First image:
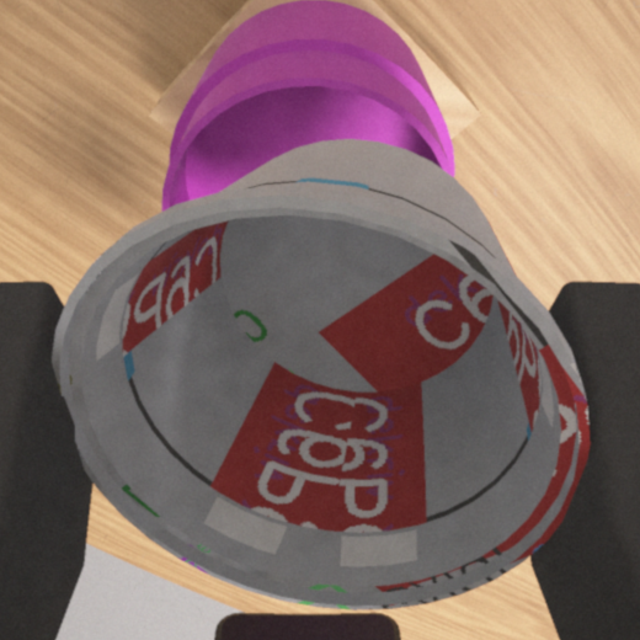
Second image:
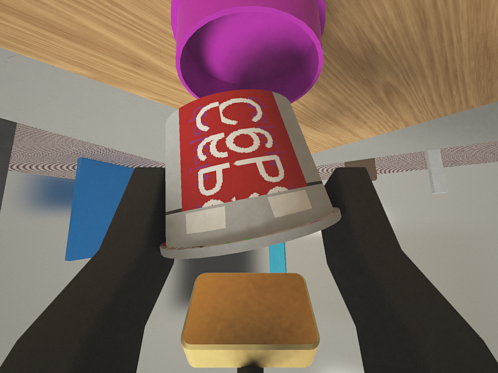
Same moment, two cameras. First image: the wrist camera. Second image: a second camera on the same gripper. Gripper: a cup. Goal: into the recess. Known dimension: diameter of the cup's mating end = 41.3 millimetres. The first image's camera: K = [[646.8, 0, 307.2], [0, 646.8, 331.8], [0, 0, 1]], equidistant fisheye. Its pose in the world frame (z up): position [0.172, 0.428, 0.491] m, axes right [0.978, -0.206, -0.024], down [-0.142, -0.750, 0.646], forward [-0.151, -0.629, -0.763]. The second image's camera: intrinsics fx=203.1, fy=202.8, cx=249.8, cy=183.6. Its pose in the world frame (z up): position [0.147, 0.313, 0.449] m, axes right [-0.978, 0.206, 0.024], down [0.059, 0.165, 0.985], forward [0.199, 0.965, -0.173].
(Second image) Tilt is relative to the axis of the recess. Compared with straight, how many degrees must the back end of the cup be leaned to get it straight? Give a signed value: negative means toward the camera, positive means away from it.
-5°

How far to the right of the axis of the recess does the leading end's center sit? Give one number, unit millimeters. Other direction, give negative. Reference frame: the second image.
-6.8

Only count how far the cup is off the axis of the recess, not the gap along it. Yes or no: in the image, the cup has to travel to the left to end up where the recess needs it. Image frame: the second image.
No

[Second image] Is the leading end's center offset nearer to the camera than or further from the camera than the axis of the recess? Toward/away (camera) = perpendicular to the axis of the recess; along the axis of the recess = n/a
Further

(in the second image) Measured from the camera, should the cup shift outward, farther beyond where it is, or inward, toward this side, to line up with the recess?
Inward
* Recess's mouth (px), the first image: (309, 220)
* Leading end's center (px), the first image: (355, 279)
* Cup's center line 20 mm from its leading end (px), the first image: (331, 363)
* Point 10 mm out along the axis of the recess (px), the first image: (307, 254)
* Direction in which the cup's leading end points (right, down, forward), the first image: [0.20, -0.56, 0.81]
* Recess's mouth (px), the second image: (249, 78)
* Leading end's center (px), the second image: (230, 124)
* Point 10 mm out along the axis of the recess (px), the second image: (250, 104)
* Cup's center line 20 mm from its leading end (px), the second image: (242, 181)
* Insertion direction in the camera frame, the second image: [-0.02, -0.98, 0.17]
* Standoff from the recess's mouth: 16.9 mm
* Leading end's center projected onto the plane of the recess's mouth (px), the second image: (230, 79)
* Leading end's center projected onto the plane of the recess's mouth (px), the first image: (351, 219)
